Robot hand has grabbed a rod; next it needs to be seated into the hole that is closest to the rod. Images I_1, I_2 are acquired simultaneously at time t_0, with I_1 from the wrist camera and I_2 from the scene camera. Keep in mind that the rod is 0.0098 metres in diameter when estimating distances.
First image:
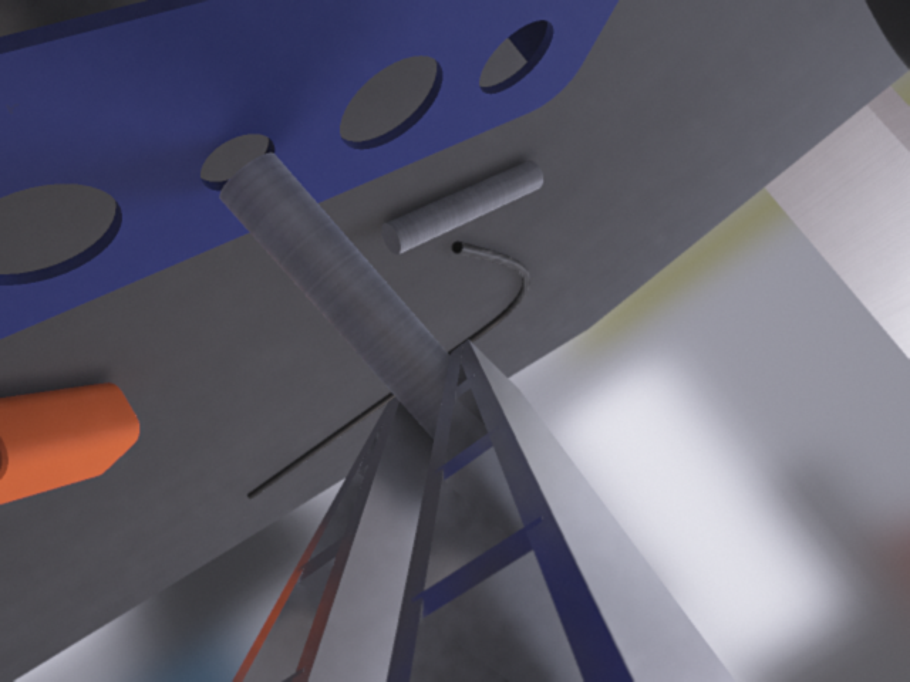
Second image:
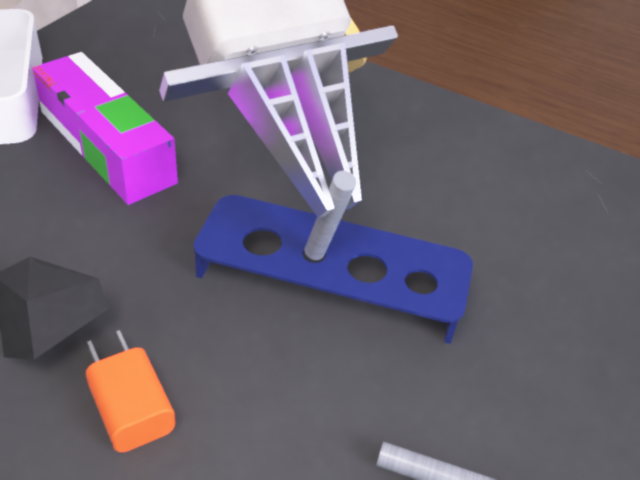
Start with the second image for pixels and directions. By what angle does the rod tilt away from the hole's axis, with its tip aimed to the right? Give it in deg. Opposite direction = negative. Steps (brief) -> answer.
Tip at (314, 250)
50 mm back along its center line: (339, 192)
If it were straight, that would be at (323, 169)
The difference has a component of 18.7 px to the right
At about 2.36 px/mm, that's 18.7 / 2.36 = 7.9 mm
Its rear end leans asin(7.9 / 50) = 9° that way, so its tip points to the left
Final answer: -9
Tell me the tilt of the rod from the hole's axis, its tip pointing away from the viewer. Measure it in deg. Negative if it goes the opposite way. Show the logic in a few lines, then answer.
Tip at (314, 250)
50 mm back along its center line: (339, 192)
If it were straight, that would be at (323, 169)
The difference has a component of 17.7 px toward the viewer
At about 1.53 px/mm, that's 17.7 / 1.53 = 11.6 mm
Its rear end leans asin(11.6 / 50) = 13° that way, so its tip points away from the viewer
Final answer: 13
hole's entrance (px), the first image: (238, 163)
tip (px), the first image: (248, 177)
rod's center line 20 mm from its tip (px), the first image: (344, 286)
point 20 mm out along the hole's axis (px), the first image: (314, 276)
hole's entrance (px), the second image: (314, 254)
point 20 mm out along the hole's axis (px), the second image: (317, 224)
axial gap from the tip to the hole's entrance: 2.5 mm
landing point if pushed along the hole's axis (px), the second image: (314, 254)
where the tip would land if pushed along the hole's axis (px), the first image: (239, 163)
